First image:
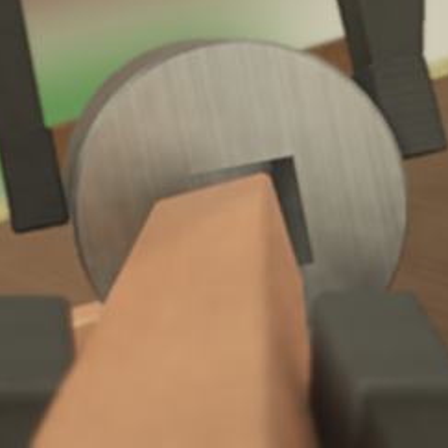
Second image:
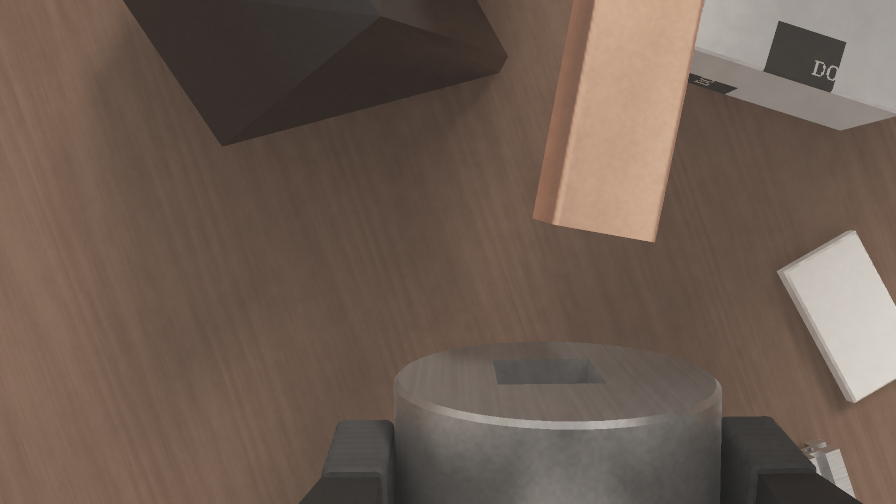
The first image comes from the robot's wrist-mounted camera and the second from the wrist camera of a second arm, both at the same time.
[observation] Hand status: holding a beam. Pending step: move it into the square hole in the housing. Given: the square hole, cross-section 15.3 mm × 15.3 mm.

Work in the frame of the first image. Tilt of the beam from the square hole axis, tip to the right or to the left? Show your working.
Tip at [227, 245]
50 mm back along its center line: [210, 350]
If it were straight, that would be at [316, 331]
The difference has a component of 103.8 px to the left
At about 11.25 px/mm, that's 103.8 / 11.25 = 9.2 mm
Its rear end leans asin(9.2 / 50) = 11° that way, so its tip points to the right
So: right
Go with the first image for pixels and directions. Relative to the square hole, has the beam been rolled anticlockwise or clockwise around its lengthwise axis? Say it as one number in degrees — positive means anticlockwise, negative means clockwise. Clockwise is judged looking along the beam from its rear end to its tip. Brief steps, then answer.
Across its tip, its midline runs from [169, 261] to [286, 230]
Matched to the square hole, that would run from [167, 255] to [287, 236]
So it's rolled about 6° anticlockwise
So: +6
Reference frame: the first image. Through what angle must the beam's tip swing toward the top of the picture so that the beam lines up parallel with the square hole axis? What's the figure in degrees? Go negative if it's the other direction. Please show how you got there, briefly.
Tip at [227, 245]
50 mm back along its center line: [210, 350]
If it were straight, that would be at [316, 331]
The difference has a component of 21.9 px toward the bottom of the picture
At about 11.36 px/mm, that's 21.9 / 11.36 = 1.9 mm
Its rear end leans asin(1.9 / 50) = 2° that way, so its tip points toward the top of the picture
So: -2
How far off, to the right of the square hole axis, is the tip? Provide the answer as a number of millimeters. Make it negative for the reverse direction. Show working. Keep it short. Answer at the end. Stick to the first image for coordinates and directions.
Tip at [227, 245], square hole at [250, 219]
Gap along the axis ≈ 21.3 mm
Pushed straight in, it lands at [203, 222]
Its miss has a component of 47.0 px to the left
Scale that way ≈ 7.18 px/mm
Offset = 47.0 / 7.18 = 6.5 mm
So: -6.5
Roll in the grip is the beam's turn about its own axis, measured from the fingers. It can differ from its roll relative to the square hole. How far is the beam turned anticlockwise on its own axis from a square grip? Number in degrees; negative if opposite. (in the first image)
+16
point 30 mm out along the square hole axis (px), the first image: [294, 253]
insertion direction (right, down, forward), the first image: [-0.01, 0.04, 1.00]
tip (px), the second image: [590, 229]
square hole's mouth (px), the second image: [545, 370]
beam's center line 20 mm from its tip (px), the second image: [617, 94]
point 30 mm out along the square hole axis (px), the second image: [545, 170]
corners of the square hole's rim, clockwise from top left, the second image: [492, 359], [587, 358], [606, 383], [497, 384]
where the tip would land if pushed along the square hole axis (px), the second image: [589, 371]
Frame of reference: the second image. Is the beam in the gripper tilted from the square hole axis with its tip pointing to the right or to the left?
left
